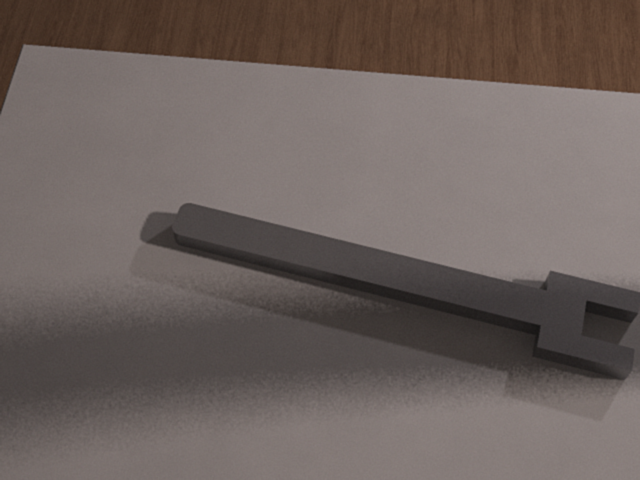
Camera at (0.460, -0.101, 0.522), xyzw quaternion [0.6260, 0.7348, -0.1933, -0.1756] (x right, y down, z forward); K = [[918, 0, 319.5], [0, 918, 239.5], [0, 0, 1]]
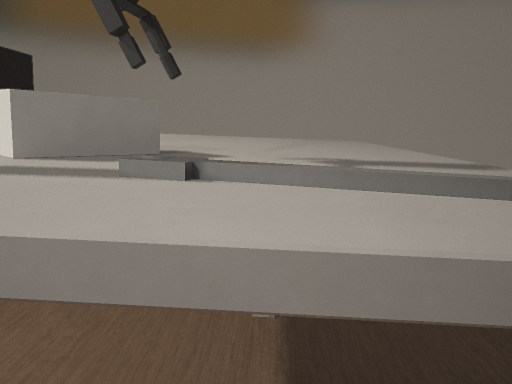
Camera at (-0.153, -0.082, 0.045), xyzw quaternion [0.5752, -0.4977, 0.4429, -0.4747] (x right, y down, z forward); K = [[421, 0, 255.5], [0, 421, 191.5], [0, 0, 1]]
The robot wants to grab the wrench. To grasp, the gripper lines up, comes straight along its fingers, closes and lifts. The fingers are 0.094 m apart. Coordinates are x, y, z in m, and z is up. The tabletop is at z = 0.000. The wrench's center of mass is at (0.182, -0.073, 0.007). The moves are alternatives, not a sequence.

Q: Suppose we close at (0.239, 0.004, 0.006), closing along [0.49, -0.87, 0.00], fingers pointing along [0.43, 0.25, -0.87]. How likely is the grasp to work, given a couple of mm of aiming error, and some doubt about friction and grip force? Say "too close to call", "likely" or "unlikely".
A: unlikely

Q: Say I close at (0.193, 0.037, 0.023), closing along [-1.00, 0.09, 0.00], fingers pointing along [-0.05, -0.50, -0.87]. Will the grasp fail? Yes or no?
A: Yes

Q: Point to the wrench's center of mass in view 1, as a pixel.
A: (419, 282)

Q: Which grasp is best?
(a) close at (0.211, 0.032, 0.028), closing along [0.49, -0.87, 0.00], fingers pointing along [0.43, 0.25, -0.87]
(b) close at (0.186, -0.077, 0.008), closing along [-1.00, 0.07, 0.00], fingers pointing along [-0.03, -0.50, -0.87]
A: (b)

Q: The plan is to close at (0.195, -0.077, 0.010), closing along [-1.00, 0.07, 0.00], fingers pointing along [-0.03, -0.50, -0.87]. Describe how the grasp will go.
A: It's held firmly, and lifts cleanly.

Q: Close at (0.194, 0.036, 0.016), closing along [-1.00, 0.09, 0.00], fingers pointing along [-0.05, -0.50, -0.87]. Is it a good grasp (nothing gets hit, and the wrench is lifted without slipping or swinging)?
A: No.
